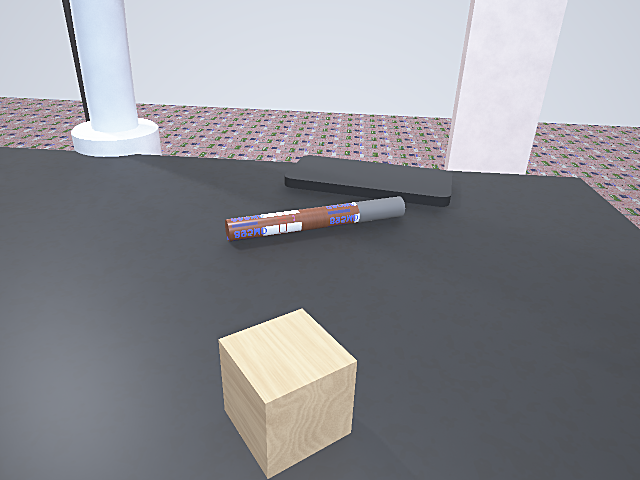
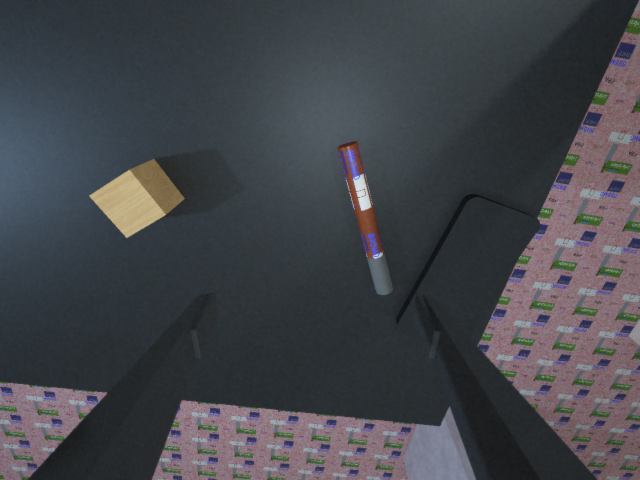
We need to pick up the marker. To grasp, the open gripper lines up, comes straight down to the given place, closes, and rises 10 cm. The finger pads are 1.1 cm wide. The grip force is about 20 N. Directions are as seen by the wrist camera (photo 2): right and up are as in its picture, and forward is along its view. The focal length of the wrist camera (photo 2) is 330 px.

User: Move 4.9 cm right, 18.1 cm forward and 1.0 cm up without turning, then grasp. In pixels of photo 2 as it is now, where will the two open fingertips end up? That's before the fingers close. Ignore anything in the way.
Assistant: [332, 255] and [411, 255]

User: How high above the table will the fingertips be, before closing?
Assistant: 0.3 cm

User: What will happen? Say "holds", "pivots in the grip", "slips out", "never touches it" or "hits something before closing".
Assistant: holds
